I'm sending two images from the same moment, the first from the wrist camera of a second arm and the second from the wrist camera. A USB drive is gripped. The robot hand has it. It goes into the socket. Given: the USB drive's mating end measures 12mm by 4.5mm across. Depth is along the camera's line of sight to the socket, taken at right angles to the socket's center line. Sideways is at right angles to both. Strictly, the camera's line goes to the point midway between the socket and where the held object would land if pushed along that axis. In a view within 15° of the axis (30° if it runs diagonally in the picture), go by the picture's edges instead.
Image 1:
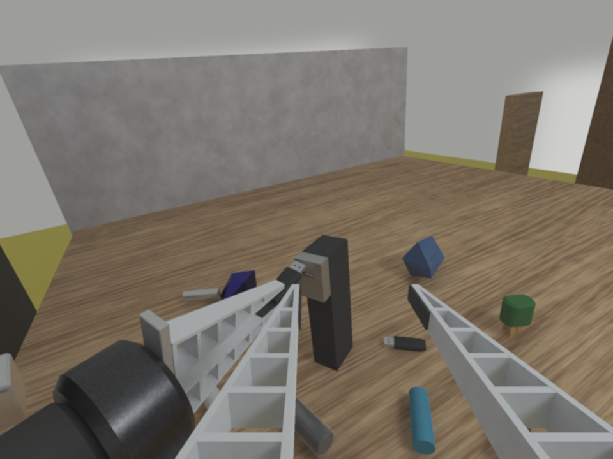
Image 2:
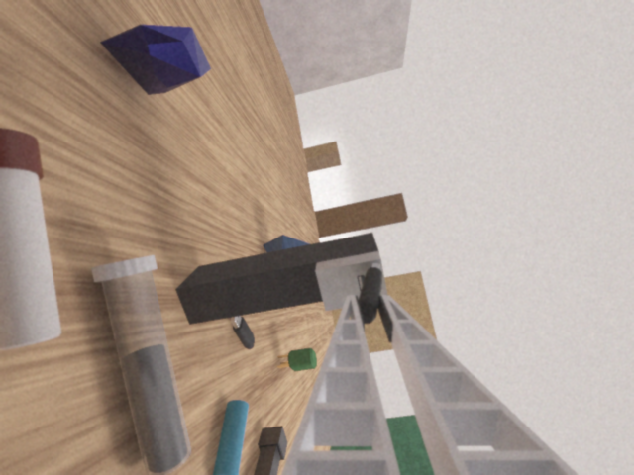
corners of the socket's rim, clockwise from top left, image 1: (302, 271), (313, 273), (313, 278), (303, 275)
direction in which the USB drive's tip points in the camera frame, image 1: [0.51, -0.57, 0.64]
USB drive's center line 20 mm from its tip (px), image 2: (372, 286)
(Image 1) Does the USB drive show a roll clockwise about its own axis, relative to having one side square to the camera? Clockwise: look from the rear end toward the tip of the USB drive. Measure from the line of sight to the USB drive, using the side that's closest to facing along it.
no
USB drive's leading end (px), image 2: (376, 271)
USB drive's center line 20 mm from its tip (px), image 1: (289, 278)
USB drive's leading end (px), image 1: (300, 264)
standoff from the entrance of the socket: 0.8 mm
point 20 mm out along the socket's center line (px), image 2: (364, 298)
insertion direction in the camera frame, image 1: [0.53, -0.39, 0.75]
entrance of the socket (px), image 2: (362, 283)
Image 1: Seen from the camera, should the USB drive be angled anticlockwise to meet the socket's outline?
Yes
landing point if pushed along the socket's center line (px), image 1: (300, 263)
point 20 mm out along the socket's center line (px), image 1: (296, 285)
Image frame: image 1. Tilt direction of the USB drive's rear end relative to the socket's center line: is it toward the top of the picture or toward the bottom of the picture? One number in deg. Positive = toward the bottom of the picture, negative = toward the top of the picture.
8
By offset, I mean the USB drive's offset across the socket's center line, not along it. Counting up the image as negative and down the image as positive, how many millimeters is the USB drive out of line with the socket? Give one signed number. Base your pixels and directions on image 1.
-12.3 mm
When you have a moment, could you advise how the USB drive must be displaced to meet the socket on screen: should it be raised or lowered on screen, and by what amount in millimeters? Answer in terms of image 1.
Lowered, 12.3 mm
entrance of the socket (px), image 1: (308, 274)
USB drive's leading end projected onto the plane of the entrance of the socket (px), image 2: (375, 271)
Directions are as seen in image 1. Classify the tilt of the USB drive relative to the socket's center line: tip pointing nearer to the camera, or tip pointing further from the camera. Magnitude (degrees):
9° nearer
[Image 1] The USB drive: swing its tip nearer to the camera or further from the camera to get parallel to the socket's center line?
further
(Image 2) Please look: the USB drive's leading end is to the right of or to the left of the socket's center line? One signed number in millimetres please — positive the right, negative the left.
10.3
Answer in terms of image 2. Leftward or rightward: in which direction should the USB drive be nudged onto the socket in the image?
Leftward
